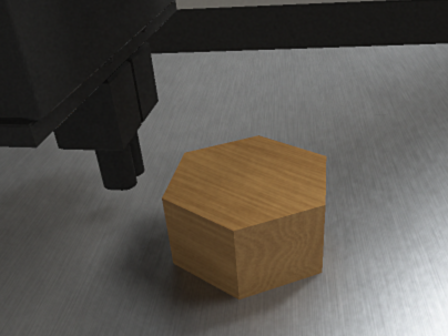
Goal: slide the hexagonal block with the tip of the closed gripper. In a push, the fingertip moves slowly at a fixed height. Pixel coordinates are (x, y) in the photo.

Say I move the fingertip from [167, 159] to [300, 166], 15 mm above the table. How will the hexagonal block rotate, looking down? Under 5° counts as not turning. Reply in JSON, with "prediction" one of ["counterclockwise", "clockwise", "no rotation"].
{"prediction": "clockwise"}
